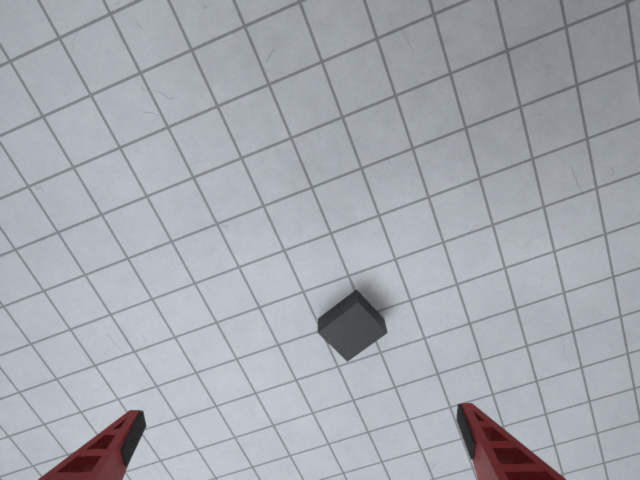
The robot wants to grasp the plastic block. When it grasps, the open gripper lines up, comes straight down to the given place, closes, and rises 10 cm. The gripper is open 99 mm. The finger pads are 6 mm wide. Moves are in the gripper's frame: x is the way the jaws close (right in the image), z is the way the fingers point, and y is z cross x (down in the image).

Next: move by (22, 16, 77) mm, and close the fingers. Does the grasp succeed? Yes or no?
Yes

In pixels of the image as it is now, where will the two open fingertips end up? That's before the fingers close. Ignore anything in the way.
(251, 327) and (457, 322)

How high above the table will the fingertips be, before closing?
6 mm

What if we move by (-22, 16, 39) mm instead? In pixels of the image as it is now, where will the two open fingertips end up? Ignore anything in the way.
(131, 381) and (372, 375)

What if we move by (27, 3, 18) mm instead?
(240, 385) and (521, 379)
